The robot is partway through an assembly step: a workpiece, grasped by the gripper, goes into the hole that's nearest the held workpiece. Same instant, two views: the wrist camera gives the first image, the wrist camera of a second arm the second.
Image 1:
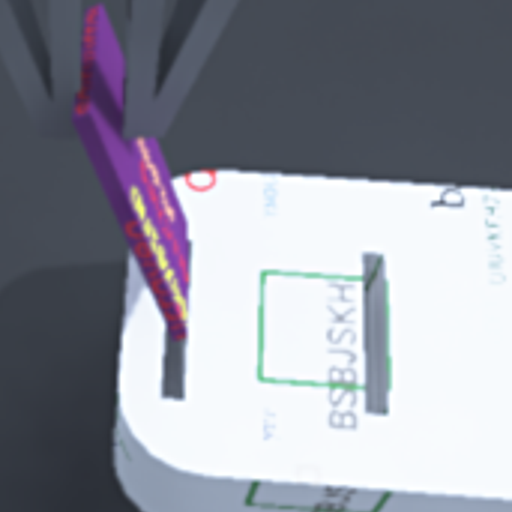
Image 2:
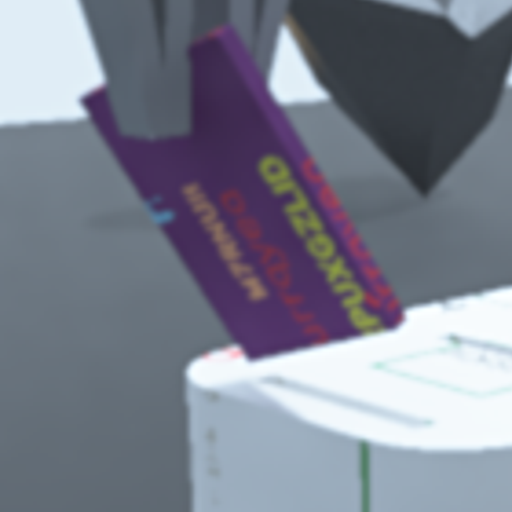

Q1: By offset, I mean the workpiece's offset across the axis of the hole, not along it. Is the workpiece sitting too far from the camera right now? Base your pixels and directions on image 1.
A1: Yes
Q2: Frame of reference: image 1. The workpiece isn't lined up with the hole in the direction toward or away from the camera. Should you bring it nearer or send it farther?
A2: Nearer
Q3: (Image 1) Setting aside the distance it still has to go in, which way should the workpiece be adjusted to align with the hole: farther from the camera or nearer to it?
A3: Nearer
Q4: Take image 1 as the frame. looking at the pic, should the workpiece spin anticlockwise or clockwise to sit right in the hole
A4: clockwise
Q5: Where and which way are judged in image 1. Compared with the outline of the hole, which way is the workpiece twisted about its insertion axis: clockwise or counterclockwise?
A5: It's twisted counterclockwise.
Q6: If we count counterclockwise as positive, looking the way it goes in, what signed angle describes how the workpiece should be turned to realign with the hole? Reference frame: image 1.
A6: -5°
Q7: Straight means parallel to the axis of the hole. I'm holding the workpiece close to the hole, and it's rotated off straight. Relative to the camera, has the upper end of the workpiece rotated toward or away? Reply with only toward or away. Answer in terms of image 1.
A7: away
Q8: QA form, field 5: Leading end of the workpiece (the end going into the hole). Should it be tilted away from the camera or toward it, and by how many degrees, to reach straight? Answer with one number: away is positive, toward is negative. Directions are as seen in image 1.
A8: 15°
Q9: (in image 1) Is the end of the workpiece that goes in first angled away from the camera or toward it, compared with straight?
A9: toward
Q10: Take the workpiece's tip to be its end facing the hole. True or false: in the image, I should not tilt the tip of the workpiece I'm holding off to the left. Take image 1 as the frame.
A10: False
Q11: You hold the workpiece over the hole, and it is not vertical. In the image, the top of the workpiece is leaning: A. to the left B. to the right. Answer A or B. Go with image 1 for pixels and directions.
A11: A
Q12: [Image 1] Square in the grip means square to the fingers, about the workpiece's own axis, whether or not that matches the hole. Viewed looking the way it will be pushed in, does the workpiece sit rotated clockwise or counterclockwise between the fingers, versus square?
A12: clockwise
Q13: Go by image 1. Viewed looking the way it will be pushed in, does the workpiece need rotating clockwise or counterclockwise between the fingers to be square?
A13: counterclockwise
